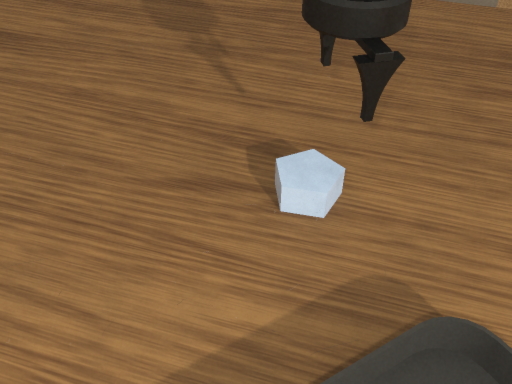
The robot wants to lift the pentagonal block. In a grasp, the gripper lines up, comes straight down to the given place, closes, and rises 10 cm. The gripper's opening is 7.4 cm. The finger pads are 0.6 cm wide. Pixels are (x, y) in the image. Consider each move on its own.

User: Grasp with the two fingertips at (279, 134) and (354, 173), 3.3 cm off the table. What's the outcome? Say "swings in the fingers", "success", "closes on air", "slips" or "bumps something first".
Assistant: closes on air

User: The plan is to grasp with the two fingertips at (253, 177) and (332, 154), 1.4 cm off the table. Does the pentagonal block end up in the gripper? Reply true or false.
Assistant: true

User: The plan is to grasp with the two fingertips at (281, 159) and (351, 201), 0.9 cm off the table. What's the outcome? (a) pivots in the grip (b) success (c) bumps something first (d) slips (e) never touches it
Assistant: b

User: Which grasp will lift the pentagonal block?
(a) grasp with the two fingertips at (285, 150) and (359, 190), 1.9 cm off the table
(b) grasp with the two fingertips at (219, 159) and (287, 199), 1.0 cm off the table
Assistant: (a)

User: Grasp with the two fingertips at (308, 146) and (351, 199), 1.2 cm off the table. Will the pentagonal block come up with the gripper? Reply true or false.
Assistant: false

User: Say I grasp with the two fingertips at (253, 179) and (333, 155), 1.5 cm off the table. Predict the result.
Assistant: It's held firmly, and lifts cleanly.

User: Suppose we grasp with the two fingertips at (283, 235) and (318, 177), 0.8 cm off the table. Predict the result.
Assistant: A finger hits the pentagonal block on the way in.

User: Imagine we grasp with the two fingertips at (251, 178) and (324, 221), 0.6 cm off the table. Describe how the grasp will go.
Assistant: A finger catches its edge, and pushes it aside.

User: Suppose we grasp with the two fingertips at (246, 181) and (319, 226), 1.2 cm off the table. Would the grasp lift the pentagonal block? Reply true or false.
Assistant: false

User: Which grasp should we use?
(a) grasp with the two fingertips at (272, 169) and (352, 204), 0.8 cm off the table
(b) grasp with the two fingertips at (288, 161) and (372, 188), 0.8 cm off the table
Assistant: (a)
